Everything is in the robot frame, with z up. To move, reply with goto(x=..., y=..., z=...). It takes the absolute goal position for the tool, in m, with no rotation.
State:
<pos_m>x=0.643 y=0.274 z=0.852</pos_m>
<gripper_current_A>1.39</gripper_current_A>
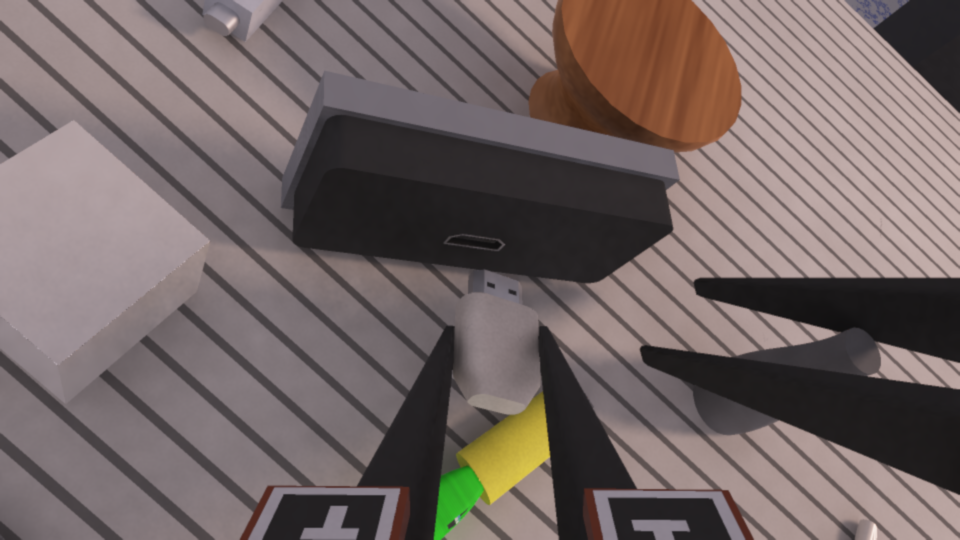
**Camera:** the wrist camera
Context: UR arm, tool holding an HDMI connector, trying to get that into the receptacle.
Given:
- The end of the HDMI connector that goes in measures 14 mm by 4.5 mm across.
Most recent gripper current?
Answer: 1.39 A
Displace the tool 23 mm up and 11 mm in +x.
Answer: goto(x=0.654, y=0.274, z=0.875)
